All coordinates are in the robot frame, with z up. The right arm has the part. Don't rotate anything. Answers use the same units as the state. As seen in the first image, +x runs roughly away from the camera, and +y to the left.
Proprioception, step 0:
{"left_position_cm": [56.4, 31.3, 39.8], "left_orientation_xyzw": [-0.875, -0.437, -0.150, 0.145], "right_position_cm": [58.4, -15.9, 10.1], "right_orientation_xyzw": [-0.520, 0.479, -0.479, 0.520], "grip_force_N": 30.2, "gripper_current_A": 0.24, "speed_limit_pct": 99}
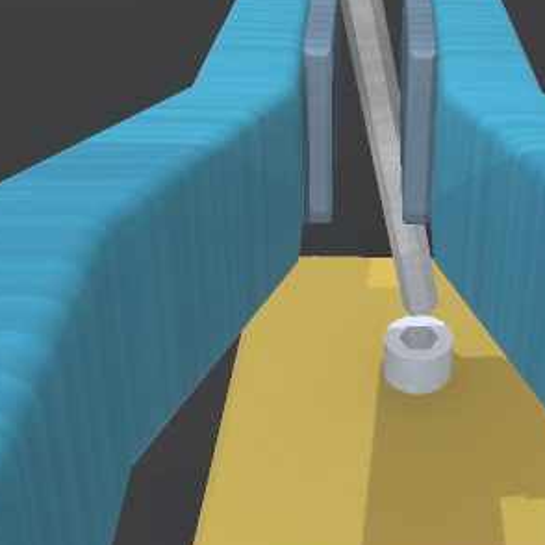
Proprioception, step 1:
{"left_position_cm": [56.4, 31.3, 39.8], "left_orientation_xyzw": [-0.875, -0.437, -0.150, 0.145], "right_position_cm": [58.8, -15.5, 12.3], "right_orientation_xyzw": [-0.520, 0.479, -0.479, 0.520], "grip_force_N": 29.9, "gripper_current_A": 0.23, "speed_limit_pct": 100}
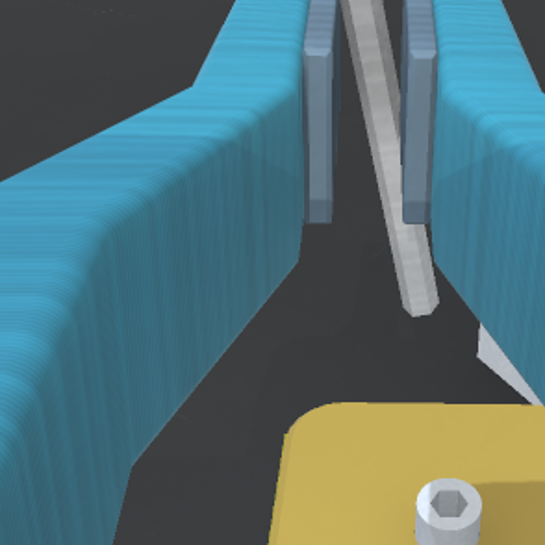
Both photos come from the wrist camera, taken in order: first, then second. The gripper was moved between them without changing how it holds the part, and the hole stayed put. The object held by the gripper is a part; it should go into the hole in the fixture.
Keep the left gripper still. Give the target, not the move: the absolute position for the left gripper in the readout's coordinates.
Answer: [56.4, 31.3, 39.8]
